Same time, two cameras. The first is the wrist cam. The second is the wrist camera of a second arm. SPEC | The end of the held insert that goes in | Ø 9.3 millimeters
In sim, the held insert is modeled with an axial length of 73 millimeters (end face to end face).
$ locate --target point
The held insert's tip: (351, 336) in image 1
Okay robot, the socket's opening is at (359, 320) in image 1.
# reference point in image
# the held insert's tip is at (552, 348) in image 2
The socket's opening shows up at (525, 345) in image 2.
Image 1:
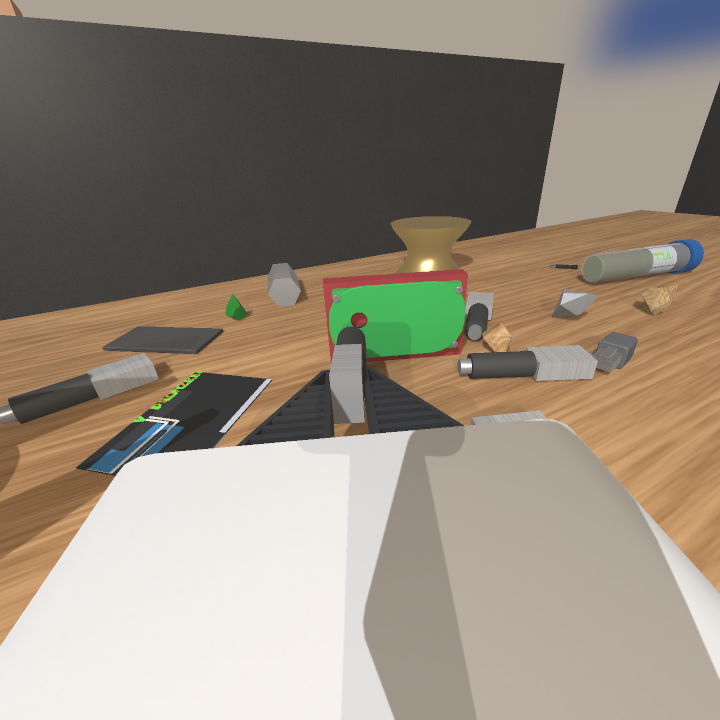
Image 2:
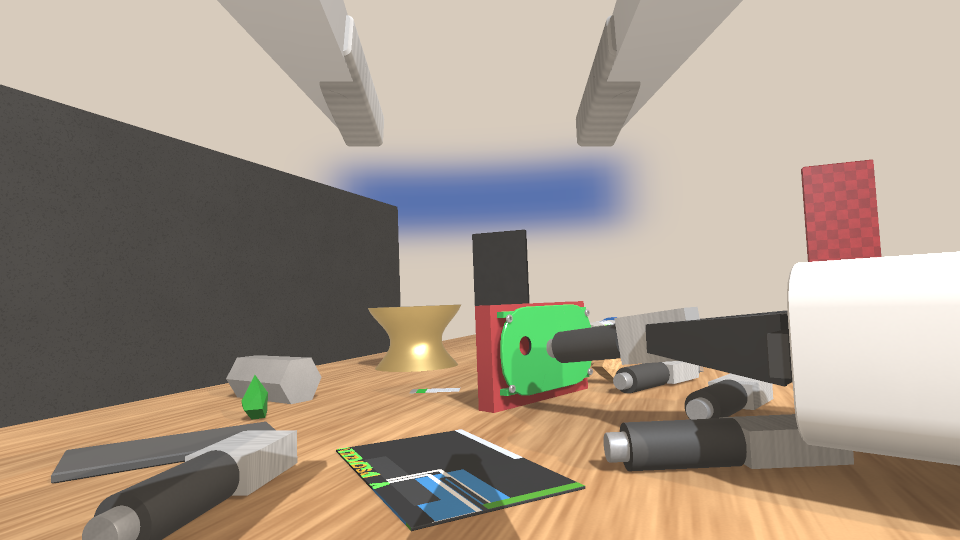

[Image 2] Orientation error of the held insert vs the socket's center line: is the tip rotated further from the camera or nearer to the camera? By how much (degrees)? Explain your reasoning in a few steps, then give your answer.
Tip at (552, 348)
30 mm back along its center line: (603, 342)
If it were straight, that would be at (606, 350)
The difference has a component of 2.8 px nearer to the camera
At about 1.18 px/mm, that's 2.8 / 1.18 = 2.4 mm
Its back end leans asin(2.4 / 30) = 5° that way, so its tip points further from the camera
So: 5° further

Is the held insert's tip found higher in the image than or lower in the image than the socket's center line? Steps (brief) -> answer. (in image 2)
Tip at (552, 348), socket at (525, 345)
Gap along the axis ≈ 21.4 mm
Pushed straight in, it lands at (518, 347)
Its miss has a component of 1.6 px toward the bottom of the picture
Scale that way ≈ 1.94 px/mm
Offset = 1.6 / 1.94 = 0.8 mm
So: lower

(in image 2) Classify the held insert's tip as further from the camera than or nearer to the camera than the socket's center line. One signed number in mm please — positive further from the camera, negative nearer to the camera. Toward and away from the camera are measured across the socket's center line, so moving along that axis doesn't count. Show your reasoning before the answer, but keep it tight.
Image 2: tip at (552, 348), socket at (525, 345)
Image 1: tip at (351, 336), socket at (359, 320)
Let g be the gap along the axis, d the offset away from image 2's camera, and s the offset downward in image 2
s ≈ 0.8 mm
In image 2 it looks 13.1 mm out along the axis: 0.77 g + 0.63 d = 13.1
In image 1 it looks -5.5 mm across the axis (right is positive): 0.97 d - 0.23 s = -5.5
Solving: g = 21.5 mm, d = -5.5 mm
So: -5.5

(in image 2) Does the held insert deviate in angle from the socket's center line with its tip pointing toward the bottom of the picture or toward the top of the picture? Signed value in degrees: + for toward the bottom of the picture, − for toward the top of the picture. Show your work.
Tip at (552, 348)
30 mm back along its center line: (603, 342)
If it were straight, that would be at (606, 350)
The difference has a component of 7.7 px toward the top of the picture
At about 2.25 px/mm, that's 7.7 / 2.25 = 3.4 mm
Its back end leans asin(3.4 / 30) = 7° that way, so its tip points toward the bottom of the picture
So: 7
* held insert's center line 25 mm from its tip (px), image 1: (350, 352)
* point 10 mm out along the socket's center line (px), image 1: (360, 327)
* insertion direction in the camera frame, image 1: [-0.08, -0.49, 0.87]
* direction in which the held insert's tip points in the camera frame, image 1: [-0.01, -0.38, 0.92]
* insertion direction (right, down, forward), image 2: [-0.72, 0.07, 0.69]
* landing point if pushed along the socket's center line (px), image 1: (349, 321)

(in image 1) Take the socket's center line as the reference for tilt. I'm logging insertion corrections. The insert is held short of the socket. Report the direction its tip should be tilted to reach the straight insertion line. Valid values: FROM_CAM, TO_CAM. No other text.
TO_CAM

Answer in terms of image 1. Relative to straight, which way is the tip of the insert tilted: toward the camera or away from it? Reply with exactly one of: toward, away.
away
